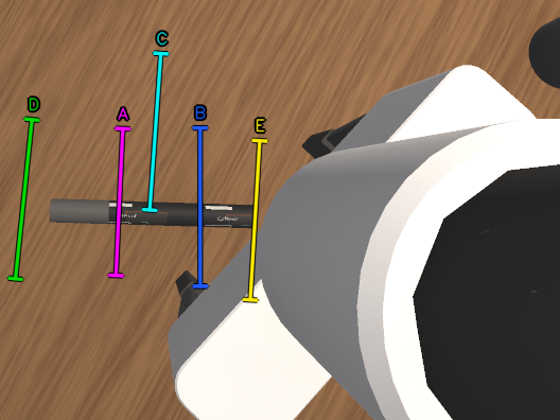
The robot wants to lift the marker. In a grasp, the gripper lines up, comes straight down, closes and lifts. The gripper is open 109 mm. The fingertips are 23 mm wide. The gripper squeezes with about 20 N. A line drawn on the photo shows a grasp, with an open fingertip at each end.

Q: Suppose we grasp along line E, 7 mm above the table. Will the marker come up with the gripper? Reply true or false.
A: true
